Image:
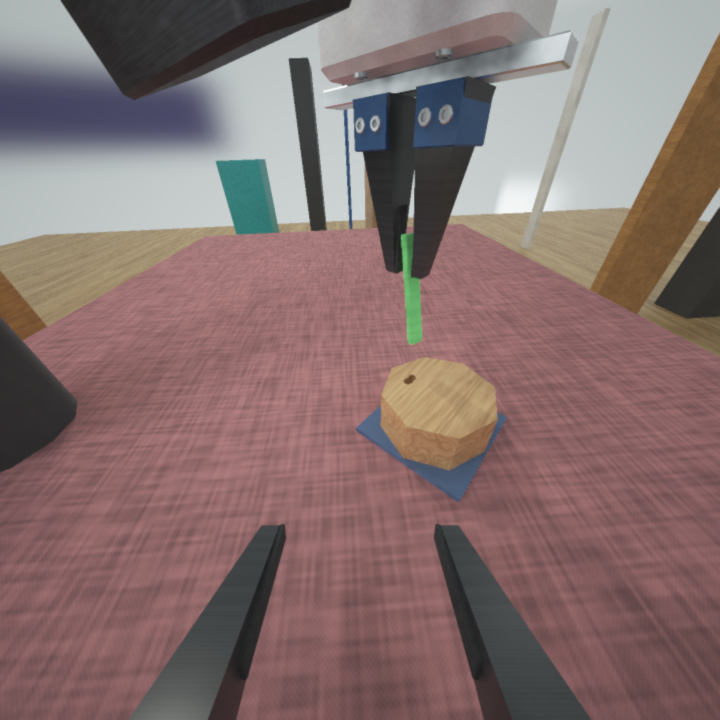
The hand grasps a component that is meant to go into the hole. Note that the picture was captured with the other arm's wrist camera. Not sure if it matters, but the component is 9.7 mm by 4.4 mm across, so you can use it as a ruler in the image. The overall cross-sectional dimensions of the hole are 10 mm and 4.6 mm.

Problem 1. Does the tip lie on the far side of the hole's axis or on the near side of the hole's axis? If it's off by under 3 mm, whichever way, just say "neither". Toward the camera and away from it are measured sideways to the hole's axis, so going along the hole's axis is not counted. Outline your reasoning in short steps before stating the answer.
Tip at (415, 342), hole at (410, 378)
Gap along the axis ≈ 18.8 mm
Pushed straight in, it lands at (412, 366)
Its miss has a component of 12.5 px to the far side
Scale that way ≈ 1.01 px/mm
Offset = 12.5 / 1.01 = 12.4 mm
=> Far side
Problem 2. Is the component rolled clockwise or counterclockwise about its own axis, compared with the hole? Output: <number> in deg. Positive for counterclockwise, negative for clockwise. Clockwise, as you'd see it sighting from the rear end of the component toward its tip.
-17
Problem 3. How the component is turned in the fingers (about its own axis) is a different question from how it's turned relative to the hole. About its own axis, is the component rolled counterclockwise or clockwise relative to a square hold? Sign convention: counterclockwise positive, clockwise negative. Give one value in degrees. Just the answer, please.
-17
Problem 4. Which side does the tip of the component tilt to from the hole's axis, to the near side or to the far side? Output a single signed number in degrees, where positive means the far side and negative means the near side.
-11
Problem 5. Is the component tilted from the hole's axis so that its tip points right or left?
Right
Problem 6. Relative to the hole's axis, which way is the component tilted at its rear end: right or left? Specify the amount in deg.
Left, 9°
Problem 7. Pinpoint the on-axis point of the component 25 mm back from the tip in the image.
(412, 300)
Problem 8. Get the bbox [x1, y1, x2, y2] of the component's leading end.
[408, 339, 421, 344]
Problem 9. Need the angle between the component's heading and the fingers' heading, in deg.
14°
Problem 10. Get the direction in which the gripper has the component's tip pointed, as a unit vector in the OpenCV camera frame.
[0.13, 0.91, 0.40]
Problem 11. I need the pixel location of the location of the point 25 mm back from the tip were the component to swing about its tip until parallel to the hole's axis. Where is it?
(419, 303)
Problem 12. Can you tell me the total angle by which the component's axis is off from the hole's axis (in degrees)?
14°
